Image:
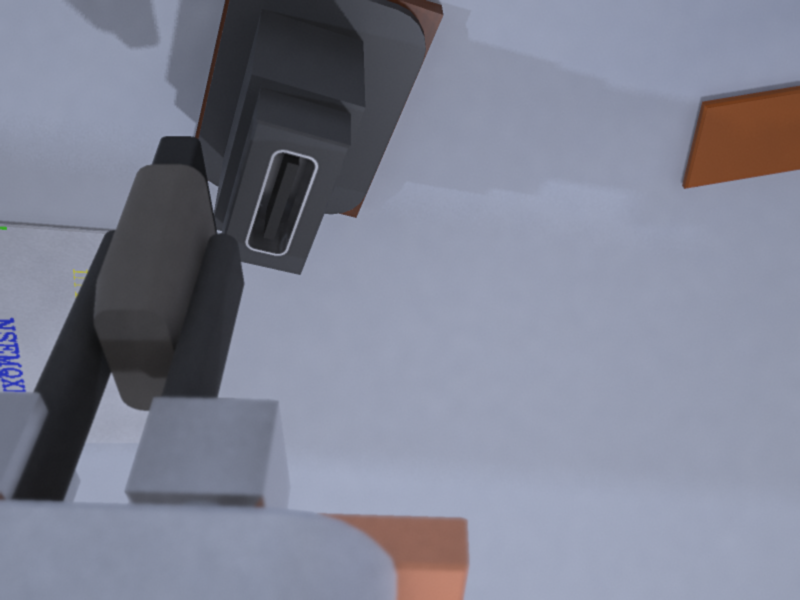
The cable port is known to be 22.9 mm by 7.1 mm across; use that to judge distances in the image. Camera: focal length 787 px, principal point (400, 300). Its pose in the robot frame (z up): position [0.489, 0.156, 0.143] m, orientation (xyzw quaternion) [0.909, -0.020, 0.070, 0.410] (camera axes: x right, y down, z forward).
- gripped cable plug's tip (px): (190, 191)
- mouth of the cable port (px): (280, 205)
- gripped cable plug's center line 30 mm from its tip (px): (155, 319)
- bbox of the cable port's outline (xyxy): [247, 152, 315, 253]
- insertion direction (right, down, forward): [-0.05, -0.72, 0.69]
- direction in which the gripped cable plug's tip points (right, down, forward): [-0.02, -0.70, 0.71]
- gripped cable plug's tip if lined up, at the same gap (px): (279, 212)
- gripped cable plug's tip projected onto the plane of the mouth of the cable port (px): (192, 184)
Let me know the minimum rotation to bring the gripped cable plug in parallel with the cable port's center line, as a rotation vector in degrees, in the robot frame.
[2, 2, 0]
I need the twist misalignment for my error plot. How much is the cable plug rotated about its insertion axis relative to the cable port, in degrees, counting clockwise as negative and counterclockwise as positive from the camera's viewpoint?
19°
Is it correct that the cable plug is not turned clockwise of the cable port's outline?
Yes
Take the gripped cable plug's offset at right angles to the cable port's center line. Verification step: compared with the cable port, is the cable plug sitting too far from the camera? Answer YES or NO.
NO
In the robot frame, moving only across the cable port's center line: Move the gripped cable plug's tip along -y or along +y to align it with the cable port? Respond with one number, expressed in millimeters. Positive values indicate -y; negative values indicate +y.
4.9
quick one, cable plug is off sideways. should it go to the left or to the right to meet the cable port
to the right
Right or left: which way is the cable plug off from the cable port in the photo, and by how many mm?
Left, 15.3 mm
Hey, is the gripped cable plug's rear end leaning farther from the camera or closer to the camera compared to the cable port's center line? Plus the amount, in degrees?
closer, 1 degree
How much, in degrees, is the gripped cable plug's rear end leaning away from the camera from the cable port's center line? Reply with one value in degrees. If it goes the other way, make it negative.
-1
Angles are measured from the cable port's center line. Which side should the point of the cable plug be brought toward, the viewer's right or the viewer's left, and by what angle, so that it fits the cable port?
The viewer's left, 2°
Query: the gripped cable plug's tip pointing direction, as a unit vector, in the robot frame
[0.13, -0.06, -0.99]
